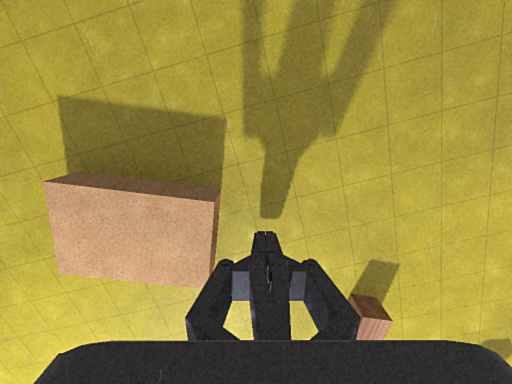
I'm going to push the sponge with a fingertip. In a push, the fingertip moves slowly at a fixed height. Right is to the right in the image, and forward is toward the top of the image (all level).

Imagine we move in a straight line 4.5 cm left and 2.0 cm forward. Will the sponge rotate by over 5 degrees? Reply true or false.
true

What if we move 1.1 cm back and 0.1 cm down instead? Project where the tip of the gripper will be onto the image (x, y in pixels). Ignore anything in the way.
[264, 257]

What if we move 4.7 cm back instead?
[264, 301]
